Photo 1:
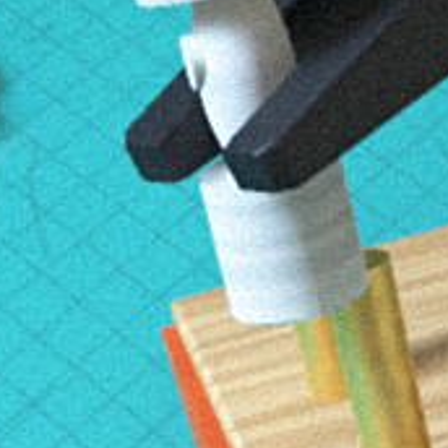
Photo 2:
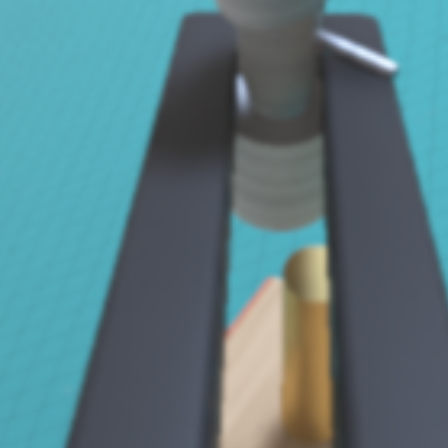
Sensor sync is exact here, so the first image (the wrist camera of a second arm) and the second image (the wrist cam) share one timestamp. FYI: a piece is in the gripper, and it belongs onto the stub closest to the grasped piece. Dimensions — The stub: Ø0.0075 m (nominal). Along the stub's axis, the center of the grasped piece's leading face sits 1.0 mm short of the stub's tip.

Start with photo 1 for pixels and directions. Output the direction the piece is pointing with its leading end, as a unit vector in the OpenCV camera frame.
[0.21, 0.93, 0.31]
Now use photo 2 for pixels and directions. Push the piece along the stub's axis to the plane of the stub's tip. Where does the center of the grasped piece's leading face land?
[279, 191]
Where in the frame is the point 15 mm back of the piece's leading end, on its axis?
[279, 95]
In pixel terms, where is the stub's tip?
[315, 273]
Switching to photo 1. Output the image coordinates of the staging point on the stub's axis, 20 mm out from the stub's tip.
[313, 80]
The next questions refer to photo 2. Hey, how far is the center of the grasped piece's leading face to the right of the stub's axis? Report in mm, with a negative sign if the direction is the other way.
-4.4
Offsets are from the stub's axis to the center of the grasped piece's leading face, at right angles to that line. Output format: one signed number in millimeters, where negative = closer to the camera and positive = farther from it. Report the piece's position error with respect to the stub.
11.4
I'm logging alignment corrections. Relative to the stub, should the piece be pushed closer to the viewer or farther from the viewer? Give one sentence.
It should be pushed closer to the viewer.
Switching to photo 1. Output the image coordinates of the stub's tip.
[354, 262]
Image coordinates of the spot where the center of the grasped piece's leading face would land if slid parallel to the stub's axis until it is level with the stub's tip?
[303, 307]
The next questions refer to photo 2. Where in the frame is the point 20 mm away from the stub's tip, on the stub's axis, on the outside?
[319, 152]
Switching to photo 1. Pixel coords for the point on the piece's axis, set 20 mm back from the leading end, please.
[255, 108]
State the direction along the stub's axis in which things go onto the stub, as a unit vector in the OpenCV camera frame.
[0.21, 0.93, 0.30]
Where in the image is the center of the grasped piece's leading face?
[301, 297]
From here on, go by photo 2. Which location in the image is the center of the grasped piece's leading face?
[279, 185]
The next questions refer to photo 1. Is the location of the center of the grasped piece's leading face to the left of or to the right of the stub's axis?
left
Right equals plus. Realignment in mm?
6.1 mm
